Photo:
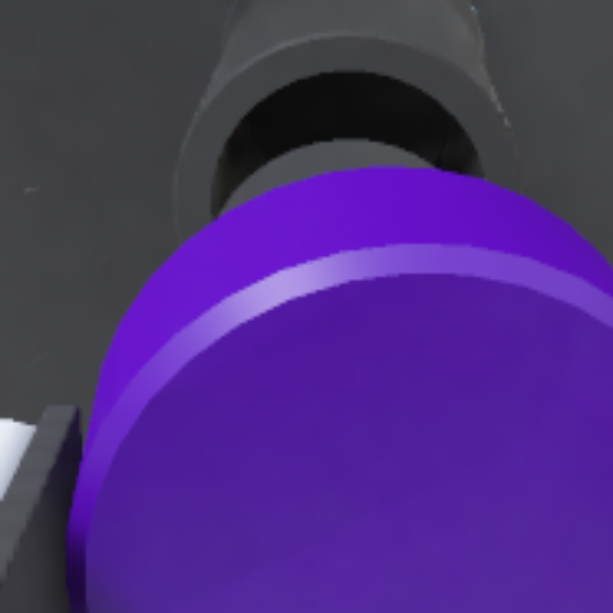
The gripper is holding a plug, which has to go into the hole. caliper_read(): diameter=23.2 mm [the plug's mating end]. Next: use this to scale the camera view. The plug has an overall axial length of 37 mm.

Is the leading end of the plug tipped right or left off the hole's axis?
left

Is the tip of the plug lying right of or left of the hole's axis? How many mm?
left, 0.1 mm

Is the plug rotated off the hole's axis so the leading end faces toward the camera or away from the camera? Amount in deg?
0°
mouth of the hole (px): (349, 205)
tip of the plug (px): (345, 276)
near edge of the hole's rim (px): (352, 70)
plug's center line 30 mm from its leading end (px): (394, 496)
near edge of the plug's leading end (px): (349, 139)
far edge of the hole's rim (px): (345, 332)
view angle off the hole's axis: 19°
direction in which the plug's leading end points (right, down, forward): [-0.09, -0.27, 0.96]
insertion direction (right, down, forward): [0.00, -0.27, 0.96]
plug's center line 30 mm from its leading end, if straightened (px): (339, 496)
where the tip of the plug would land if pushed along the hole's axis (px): (347, 205)
